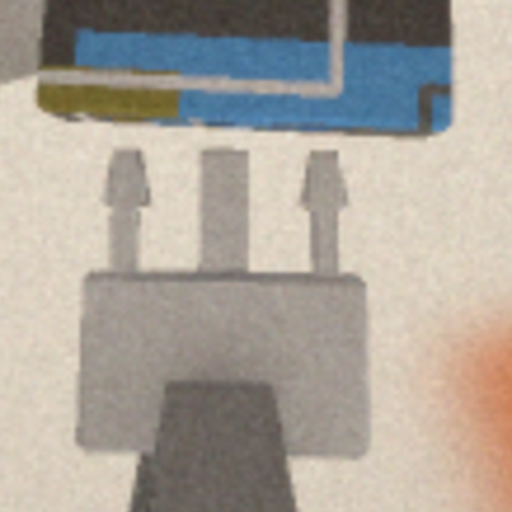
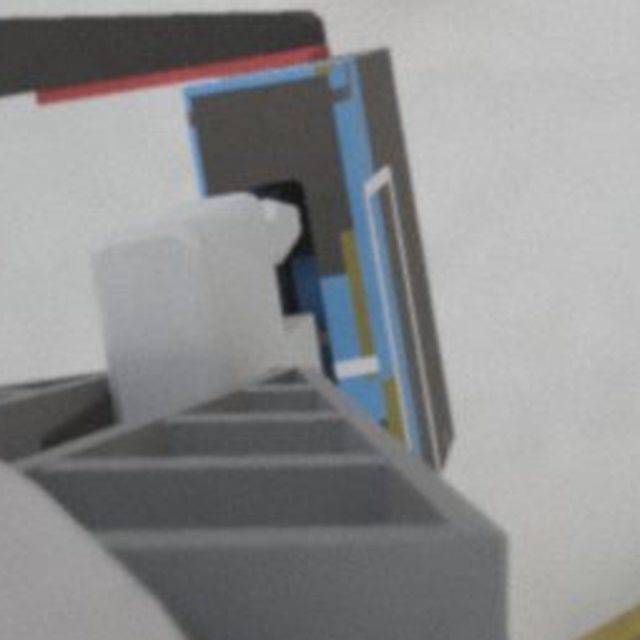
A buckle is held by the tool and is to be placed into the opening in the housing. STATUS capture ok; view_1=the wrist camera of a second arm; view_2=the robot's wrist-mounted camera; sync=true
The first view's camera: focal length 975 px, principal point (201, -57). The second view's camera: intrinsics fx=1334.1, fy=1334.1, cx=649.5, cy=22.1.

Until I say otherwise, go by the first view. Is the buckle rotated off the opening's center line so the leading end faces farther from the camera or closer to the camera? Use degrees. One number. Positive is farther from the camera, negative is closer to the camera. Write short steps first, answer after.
If it were straight, the buckle would be seen about 87° from end-on
It's seen about 87° from end-on
Its tail end leans 87 - 87 = 0°
So: 0
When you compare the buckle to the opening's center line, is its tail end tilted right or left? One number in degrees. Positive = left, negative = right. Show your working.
Leading end at (225, 150)
30 mm back along its center line: (223, 367)
If it were straight, that would be at (215, 366)
The difference has a component of 8.1 px right
At about 7.09 px/mm, that's 8.1 / 7.09 = 1.1 mm
Its tail end leans asin(1.1 / 30) = 2° that way, so its leading end points left
So: -2
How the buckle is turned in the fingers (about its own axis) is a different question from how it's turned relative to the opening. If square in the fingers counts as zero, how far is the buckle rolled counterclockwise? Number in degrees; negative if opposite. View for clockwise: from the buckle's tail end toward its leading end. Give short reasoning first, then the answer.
Across its leading end, its midline runs from (116, 148) to (335, 151)
Square in the fingers, that would run from (115, 147) to (332, 152)
So it's rolled about 8° counterclockwise
So: 8
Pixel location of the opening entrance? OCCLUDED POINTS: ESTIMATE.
(229, 124)
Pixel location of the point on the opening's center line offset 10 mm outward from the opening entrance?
(225, 193)
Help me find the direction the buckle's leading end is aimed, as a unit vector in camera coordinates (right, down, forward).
[0.01, -0.97, 0.26]
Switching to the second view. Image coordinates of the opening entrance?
(297, 335)
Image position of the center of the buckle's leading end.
(290, 347)
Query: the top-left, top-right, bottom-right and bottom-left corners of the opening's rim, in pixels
(239, 188), (302, 177), (354, 481), (292, 492)
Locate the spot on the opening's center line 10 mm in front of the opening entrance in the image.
(276, 359)
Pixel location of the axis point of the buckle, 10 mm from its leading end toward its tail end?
(267, 369)
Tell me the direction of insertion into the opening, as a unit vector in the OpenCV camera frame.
[-0.03, -0.03, 1.00]
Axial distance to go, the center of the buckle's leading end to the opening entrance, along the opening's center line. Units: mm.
3.7 mm
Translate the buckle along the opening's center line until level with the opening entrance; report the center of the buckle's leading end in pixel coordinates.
(297, 338)
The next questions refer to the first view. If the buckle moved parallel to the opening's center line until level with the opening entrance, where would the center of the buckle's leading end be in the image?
(226, 124)
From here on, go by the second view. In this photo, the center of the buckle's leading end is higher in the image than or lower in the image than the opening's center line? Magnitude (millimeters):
0.4 mm lower
